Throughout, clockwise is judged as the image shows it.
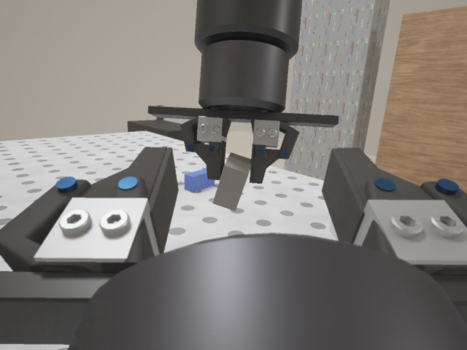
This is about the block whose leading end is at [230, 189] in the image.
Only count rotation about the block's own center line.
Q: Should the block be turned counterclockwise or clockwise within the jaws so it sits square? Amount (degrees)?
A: Counterclockwise, 15 deg
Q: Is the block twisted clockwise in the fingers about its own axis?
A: Yes
